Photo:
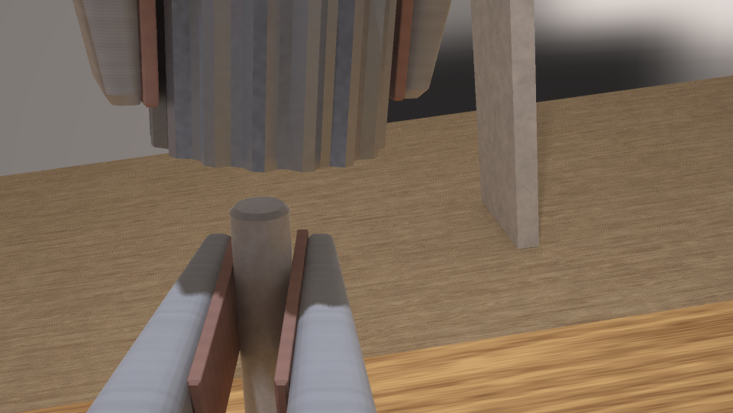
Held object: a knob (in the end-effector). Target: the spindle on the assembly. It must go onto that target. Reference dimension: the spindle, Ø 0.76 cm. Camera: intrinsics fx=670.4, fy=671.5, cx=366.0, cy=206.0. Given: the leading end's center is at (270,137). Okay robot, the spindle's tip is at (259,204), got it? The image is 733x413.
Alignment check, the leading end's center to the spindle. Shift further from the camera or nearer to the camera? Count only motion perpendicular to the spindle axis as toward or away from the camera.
further

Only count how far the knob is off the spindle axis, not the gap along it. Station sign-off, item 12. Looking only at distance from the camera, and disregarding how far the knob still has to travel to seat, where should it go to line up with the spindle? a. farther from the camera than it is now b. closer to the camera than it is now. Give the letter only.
a

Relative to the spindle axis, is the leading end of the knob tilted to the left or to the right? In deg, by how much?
left, 4°

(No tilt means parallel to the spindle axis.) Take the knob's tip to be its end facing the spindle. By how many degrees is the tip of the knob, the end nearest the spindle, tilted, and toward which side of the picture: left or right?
4° to the left

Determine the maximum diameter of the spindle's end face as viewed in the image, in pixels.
49 px

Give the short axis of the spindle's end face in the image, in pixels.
17 px

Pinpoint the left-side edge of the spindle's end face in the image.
(234,206)

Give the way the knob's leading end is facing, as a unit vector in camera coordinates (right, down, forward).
[-0.07, 0.94, 0.34]

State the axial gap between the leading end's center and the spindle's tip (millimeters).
9.2 mm

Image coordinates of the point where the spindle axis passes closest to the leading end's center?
(255,134)
